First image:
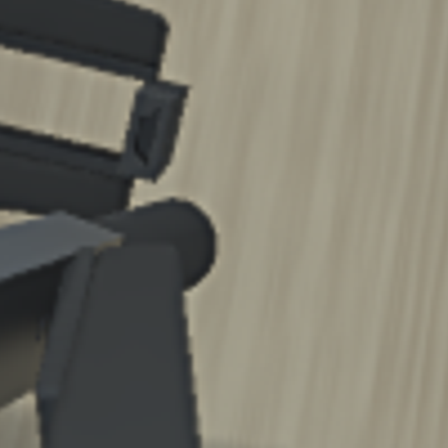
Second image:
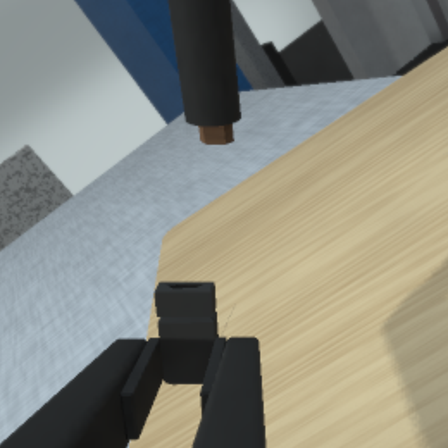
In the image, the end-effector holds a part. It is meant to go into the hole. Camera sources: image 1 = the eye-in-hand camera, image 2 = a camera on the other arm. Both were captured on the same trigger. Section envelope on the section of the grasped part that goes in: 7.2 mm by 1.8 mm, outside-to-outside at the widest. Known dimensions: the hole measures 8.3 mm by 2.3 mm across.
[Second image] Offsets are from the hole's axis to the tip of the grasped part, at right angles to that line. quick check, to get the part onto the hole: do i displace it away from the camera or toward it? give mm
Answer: toward the camera, 8.6 mm
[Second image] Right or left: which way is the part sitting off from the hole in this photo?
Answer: right
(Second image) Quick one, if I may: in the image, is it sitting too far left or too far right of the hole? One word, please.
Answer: right
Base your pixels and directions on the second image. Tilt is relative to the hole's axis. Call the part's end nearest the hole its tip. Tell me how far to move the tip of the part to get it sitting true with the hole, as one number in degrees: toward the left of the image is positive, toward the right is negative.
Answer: 3.4°
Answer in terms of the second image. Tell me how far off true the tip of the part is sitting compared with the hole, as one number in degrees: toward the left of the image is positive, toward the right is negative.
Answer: -3.4°
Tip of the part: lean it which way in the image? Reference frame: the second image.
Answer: Left
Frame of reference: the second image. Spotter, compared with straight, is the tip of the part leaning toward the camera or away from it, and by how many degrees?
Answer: Away from the camera, 8.7°
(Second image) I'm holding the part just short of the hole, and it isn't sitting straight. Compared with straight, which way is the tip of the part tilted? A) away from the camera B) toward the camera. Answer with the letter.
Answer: A
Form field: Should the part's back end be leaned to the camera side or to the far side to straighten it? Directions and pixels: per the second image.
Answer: The back end should be leaned 8.7° to the far side.
